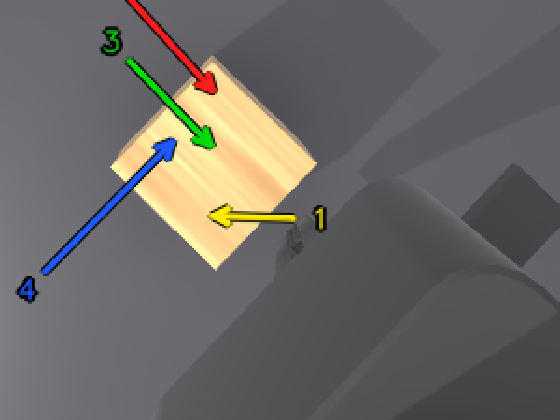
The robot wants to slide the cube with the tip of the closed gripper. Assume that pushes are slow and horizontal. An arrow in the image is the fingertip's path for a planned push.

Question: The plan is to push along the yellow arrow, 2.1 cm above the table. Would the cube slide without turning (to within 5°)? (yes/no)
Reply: no
